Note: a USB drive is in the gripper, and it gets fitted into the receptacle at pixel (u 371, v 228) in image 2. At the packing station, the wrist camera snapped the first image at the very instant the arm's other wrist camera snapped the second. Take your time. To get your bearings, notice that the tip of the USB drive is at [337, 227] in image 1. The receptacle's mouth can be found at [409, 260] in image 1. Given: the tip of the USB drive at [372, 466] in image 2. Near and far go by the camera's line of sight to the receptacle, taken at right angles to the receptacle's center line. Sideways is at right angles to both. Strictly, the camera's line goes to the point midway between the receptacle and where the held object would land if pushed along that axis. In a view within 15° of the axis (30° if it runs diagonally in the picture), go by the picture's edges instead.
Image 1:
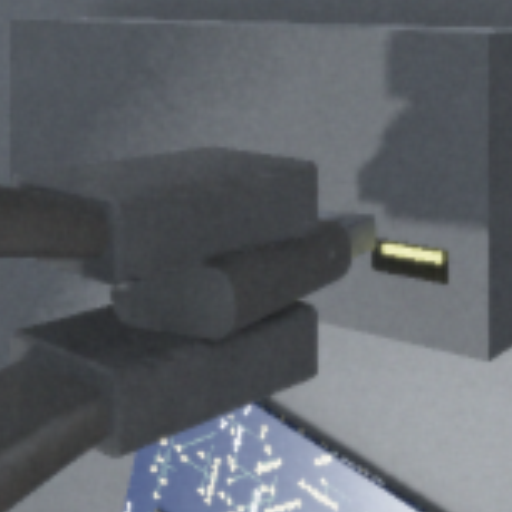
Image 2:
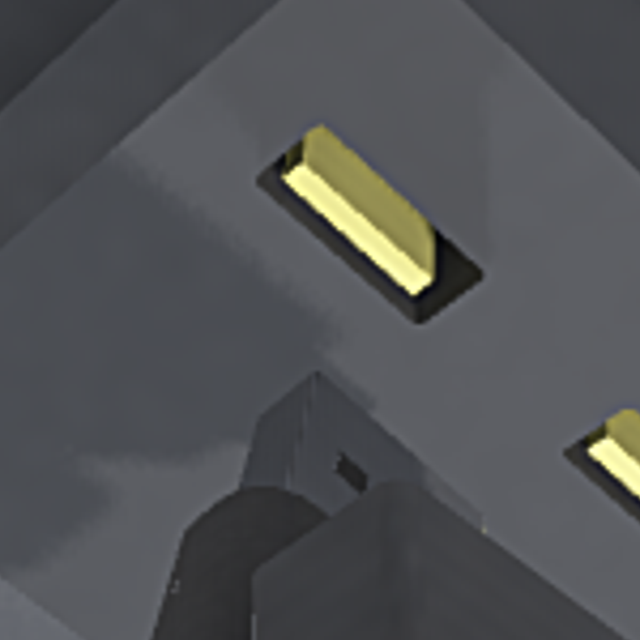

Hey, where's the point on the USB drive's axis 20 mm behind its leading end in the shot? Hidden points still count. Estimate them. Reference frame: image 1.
[263, 258]
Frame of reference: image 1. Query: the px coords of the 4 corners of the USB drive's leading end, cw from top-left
[299, 208], [375, 214], [377, 247], [300, 240]
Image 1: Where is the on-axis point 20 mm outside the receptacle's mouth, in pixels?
[331, 292]
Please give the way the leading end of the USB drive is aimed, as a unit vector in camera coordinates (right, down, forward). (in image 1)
[0.52, 0.00, 0.85]
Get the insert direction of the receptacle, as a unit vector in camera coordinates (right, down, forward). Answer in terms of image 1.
[0.61, 0.00, 0.79]
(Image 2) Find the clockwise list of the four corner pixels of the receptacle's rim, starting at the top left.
[251, 180], [320, 122], [488, 275], [418, 328]
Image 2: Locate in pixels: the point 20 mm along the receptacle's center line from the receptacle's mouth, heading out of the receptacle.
[351, 478]
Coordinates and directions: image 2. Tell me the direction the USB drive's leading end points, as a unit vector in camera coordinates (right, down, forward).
[0.21, -0.61, 0.76]
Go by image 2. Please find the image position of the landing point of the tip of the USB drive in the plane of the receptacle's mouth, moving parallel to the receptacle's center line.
[379, 361]
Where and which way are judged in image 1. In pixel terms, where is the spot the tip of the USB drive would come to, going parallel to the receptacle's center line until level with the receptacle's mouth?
[370, 216]
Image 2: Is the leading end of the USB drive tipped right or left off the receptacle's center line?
right
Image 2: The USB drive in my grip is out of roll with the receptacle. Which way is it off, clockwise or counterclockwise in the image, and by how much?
Counterclockwise, by 3°.
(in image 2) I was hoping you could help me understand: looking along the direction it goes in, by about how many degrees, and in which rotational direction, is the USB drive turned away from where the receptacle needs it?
3° counterclockwise
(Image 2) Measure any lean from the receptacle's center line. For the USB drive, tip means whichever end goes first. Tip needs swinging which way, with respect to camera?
Toward the camera.
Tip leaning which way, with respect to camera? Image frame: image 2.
Away from the camera.
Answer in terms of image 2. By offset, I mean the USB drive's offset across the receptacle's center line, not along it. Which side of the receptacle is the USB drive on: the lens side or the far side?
the far side
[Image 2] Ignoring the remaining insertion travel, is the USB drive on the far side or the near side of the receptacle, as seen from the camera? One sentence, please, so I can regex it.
It is on the far side.
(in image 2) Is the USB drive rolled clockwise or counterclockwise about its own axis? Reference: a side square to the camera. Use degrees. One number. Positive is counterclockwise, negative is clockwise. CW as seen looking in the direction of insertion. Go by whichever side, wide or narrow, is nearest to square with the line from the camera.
-35
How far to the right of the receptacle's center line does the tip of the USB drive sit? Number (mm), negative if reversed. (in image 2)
0.9
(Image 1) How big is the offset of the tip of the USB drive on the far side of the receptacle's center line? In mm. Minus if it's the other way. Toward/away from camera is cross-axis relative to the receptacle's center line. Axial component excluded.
3.5
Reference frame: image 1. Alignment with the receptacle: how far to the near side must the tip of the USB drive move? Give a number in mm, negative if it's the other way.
3.5
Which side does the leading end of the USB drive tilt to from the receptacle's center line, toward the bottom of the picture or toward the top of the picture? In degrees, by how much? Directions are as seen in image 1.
3° up
